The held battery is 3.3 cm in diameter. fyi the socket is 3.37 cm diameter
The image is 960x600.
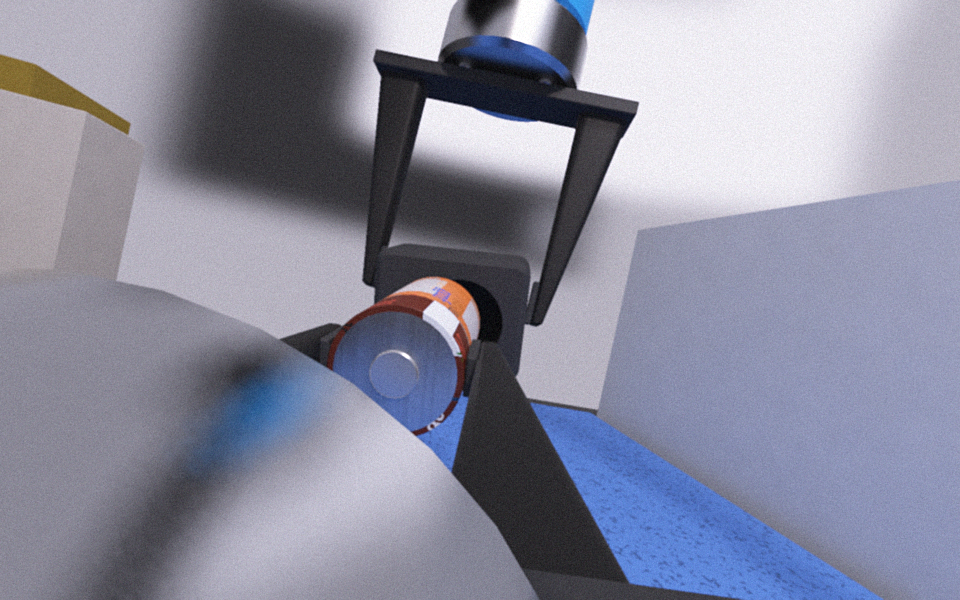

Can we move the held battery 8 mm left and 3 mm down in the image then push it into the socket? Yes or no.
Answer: No. That move goes the wrong way. Move the held battery 8 mm right and 3 mm down in the image. Then push it straight in.
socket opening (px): (459, 322)
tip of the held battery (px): (434, 321)
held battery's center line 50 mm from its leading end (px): (404, 360)
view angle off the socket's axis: 15 deg
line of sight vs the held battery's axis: 15 deg
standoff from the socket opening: 12 mm
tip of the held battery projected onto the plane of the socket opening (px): (440, 314)
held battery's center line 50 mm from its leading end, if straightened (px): (399, 365)
